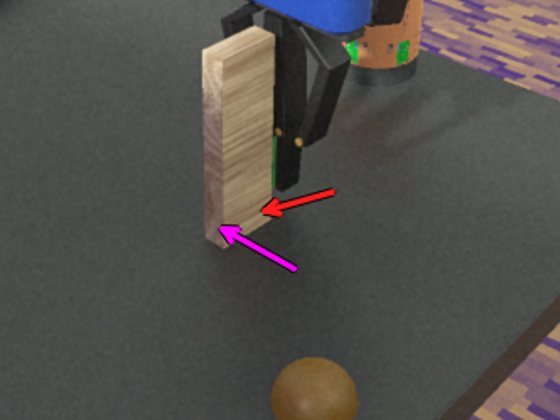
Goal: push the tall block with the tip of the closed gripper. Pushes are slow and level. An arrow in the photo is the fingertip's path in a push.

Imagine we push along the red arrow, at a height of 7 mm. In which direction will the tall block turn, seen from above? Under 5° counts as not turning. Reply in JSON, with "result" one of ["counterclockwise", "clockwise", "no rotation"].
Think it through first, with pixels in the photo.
The push goes from [332, 192] to [265, 211].
In the photo, it goes mostly left.
The center of mass is at [238, 140]. Projected to the push's height, it's at [238, 218].
The push's line passes through the center of mass.
Pushing left, through the center of mass, slides it with almost no turn.
Answer: {"result": "no rotation"}
